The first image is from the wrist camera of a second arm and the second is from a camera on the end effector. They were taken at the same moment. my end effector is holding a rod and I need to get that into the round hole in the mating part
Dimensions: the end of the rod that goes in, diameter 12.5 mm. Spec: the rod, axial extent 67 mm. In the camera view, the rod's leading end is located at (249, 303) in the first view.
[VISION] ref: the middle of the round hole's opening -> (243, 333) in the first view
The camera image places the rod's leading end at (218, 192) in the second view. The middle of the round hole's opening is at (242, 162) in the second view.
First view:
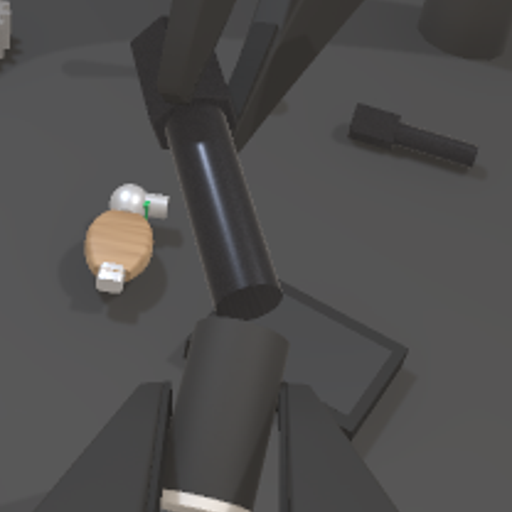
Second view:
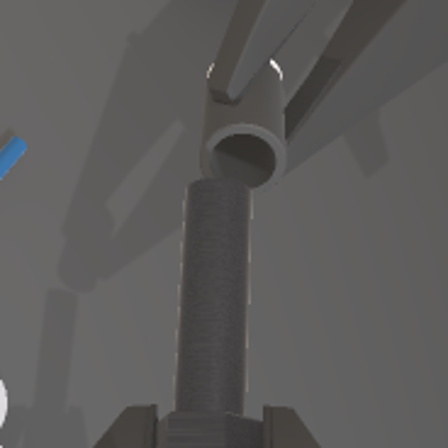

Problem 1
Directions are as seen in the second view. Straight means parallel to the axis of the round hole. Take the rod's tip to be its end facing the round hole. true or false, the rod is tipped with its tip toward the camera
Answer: true

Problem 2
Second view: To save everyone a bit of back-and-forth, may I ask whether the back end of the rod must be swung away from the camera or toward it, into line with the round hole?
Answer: Toward

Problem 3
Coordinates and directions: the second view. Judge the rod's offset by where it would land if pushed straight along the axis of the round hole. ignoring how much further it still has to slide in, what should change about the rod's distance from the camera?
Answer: make it closer

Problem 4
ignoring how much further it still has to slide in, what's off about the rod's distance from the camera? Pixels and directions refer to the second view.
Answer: it's too far

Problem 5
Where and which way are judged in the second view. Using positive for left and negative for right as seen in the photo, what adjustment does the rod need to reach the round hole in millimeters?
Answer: -4.3 mm

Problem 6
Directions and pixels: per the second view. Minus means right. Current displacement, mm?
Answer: 4.3 mm
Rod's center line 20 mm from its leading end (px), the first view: (222, 215)
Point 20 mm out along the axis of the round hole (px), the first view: (267, 228)
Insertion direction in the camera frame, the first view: [-0.21, 0.89, -0.41]
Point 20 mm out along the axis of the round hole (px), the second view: (241, 224)
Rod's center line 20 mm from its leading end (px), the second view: (214, 294)
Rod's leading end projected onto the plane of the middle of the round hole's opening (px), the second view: (219, 172)
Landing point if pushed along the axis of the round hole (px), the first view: (240, 340)
